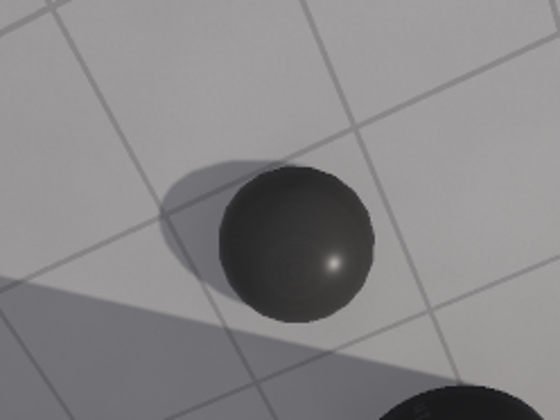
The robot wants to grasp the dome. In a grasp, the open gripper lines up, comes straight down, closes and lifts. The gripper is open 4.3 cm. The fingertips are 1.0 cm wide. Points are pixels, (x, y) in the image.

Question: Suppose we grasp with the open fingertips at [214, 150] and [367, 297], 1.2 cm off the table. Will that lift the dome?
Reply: No.
